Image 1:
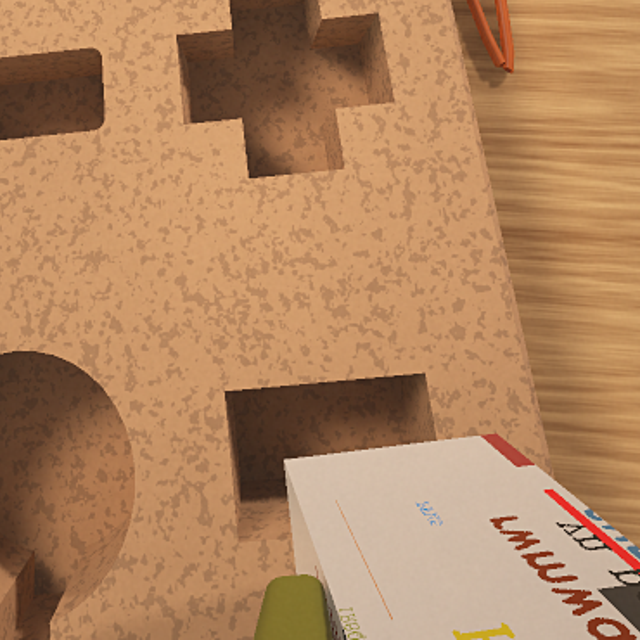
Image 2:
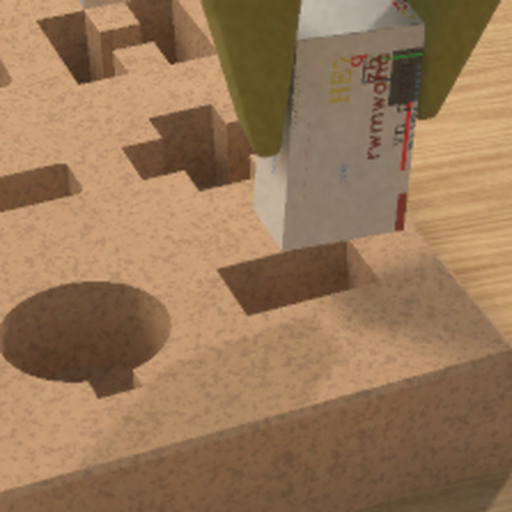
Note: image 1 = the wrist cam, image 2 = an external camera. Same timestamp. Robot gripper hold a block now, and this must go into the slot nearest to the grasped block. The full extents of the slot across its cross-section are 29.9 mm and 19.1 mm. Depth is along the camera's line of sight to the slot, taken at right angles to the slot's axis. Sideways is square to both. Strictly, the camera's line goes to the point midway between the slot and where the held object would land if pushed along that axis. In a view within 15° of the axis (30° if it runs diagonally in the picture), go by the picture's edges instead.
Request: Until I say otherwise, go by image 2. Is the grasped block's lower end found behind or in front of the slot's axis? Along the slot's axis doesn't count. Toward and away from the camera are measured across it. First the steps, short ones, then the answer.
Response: Image 2: tip at (328, 220), slot at (298, 275)
Image 1: tip at (401, 521), slot at (334, 455)
Let g be the gap along the axis, d the offset away from image 2's camera, and s the offset to the right in image 2
s ≈ 6.8 mm
In image 2 it looks 11.1 mm out along the axis: 0.83 g + 0.56 d = 11.1
In image 1 it looks 8.5 mm out along the axis: 0.31 g - 0.79 d + 0.53 s = 8.5
Solving: g = 13.9 mm, d = -0.8 mm
So: in front
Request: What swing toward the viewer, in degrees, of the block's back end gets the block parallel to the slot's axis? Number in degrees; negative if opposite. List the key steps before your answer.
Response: Tip at (328, 220)
30 mm back along its center line: (339, 95)
If it were straight, that would be at (323, 94)
The difference has a component of 1.2 px toward the viewer
At about 2.5 px/mm, that's 1.2 / 2.5 = 0.5 mm
Its back end leans asin(0.5 / 30) = 1° that way, so its tip points away from the viewer
So: -1
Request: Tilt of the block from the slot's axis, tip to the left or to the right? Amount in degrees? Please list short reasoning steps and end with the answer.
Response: Tip at (328, 220)
30 mm back along its center line: (339, 95)
If it were straight, that would be at (323, 94)
The difference has a component of 15.4 px to the right
At about 4.98 px/mm, that's 15.4 / 4.98 = 3.1 mm
Its back end leans asin(3.1 / 30) = 6° that way, so its tip points to the left
So: left, 6°
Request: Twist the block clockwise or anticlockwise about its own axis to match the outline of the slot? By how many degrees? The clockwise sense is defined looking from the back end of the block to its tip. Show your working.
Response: Across its tip, its midline runs from (267, 230) to (388, 210)
Matched to the slot, that would run from (267, 230) to (388, 210)
So it's rolled about 0°
So: 0°
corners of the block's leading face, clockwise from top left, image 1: (283, 459), (495, 432), (523, 584), (300, 615)
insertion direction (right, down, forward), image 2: [0.00, 0.85, 0.53]
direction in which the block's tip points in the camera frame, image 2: [-0.10, 0.84, 0.54]
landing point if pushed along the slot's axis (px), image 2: (330, 275)
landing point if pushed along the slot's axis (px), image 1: (380, 476)
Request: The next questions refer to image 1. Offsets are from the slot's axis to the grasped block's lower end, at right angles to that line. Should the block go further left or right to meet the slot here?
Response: left
